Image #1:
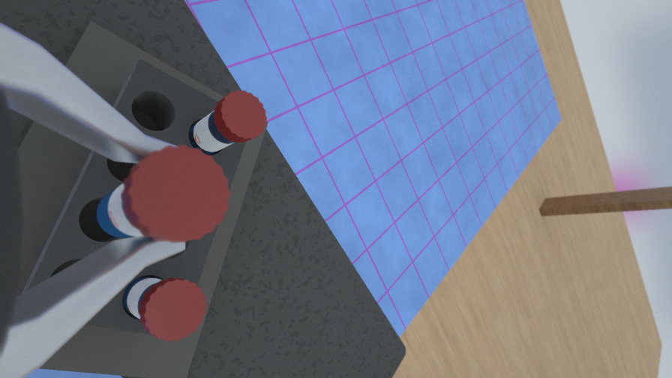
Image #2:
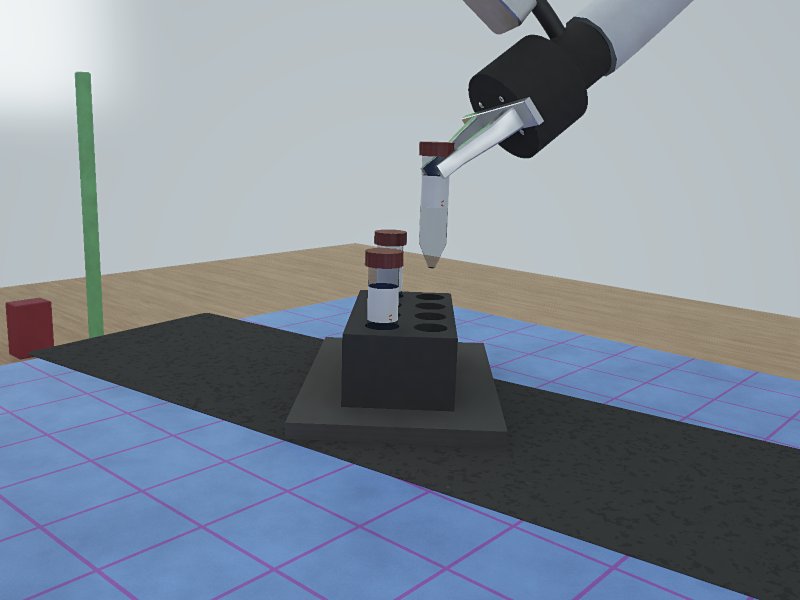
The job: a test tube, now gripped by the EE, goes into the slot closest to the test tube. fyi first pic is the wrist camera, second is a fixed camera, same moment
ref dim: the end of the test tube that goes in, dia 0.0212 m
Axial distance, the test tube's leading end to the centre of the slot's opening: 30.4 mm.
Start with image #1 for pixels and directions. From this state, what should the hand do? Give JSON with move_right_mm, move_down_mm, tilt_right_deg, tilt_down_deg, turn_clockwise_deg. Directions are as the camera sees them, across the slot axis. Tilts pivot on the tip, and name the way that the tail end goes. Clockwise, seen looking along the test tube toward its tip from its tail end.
{"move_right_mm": -0.1, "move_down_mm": -0.2, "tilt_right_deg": 0, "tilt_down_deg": 0, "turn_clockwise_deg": 0}
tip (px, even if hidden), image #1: (117, 216)
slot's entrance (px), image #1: (106, 219)
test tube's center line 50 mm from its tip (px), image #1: (143, 207)
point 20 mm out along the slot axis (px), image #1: (113, 216)
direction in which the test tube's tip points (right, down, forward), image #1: [-0.64, 0.12, 0.76]
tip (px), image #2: (431, 267)
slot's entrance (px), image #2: (430, 306)
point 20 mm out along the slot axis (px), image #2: (431, 280)
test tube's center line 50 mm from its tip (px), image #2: (434, 202)
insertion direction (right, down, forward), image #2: [-0.03, 0.98, 0.22]
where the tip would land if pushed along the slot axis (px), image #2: (429, 306)
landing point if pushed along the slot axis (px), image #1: (106, 219)
